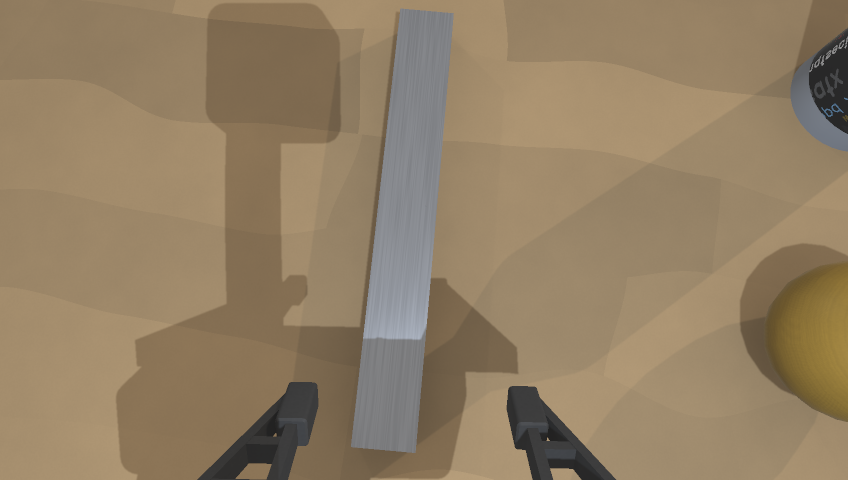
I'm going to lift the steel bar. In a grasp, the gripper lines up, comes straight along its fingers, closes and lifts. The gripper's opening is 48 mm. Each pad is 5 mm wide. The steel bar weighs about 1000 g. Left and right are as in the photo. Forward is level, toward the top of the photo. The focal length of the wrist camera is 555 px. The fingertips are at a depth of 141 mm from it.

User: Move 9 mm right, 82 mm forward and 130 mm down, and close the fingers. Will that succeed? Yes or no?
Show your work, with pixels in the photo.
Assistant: Open fingertips: (384, 219) and (476, 221)
Their height above the table: 3 mm
Way in: a finger hits the steel bar at (373, 243).
Answer: No
